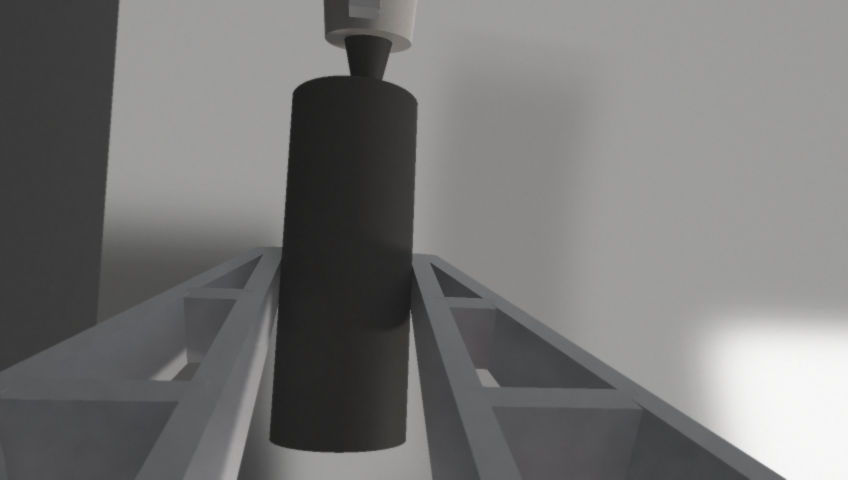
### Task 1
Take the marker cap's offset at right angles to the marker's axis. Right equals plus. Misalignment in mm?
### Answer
-1.6 mm

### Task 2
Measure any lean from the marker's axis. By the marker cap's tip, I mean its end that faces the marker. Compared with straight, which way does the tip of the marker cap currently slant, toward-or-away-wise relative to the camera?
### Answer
Away from the camera

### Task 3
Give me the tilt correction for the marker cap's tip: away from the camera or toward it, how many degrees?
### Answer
Toward the camera, 11°

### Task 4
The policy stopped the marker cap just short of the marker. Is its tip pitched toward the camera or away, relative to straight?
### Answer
Its tip is pitched away from the camera.
